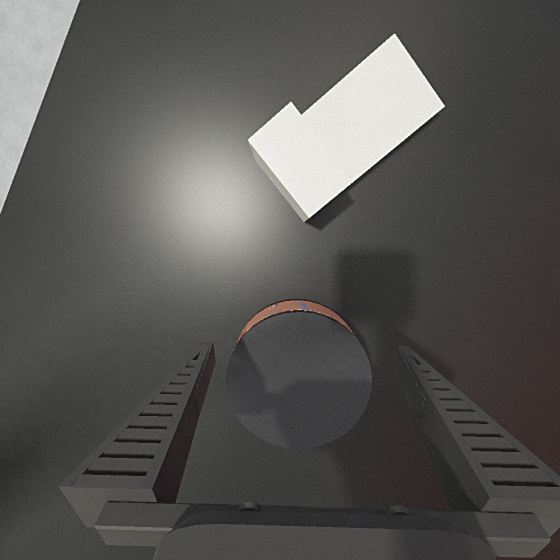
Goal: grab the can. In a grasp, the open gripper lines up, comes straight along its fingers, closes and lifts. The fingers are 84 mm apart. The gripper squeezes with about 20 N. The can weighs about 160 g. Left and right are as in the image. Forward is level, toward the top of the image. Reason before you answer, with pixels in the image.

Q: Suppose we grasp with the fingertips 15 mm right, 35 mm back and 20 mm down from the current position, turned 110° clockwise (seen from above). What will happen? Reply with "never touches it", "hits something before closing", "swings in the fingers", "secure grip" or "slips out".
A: Open fingertips: (299, 461) and (356, 331)
Their height above the table: 42 mm
Way in: clear.
Between the pads: nothing. They close 5 mm short of it.
Answer: never touches it
